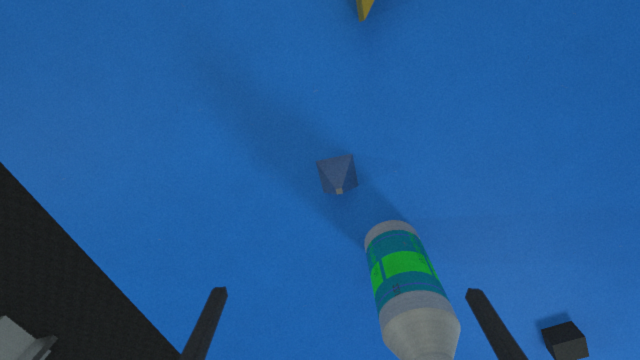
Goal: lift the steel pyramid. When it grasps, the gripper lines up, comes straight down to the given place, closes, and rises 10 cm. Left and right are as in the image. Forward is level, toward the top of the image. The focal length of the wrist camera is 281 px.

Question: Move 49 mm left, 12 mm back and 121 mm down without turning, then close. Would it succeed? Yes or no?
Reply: No

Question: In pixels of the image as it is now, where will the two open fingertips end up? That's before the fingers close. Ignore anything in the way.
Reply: [215, 182] and [336, 182]

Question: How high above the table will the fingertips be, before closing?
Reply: 18 mm

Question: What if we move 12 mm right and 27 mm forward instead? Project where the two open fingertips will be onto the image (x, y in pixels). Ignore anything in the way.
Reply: [247, 241] and [514, 242]

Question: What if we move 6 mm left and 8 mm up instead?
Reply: [206, 307] and [461, 309]

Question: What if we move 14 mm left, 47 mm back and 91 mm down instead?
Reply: [253, 239] and [381, 239]

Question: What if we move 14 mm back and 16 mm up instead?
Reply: [220, 349] and [475, 351]

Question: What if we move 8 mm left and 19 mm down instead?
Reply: [222, 259] and [431, 260]

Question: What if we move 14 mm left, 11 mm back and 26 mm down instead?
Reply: [219, 265] and [412, 266]

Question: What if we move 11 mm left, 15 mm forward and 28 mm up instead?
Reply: [158, 329] and [481, 331]
